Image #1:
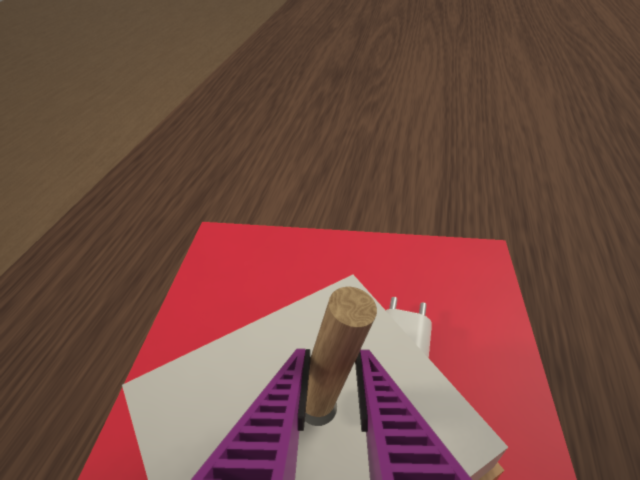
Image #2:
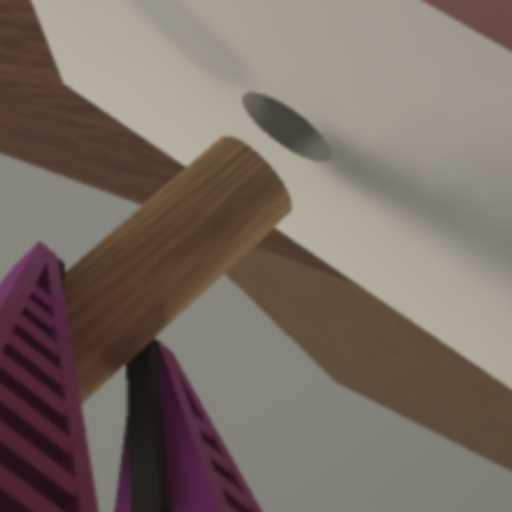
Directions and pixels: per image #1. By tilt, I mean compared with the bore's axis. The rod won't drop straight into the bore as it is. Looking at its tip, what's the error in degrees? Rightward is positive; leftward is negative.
-11°
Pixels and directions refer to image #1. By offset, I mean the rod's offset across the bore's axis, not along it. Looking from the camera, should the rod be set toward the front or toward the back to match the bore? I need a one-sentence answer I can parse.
It should be set toward the back.
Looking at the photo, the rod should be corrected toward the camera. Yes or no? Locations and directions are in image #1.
No
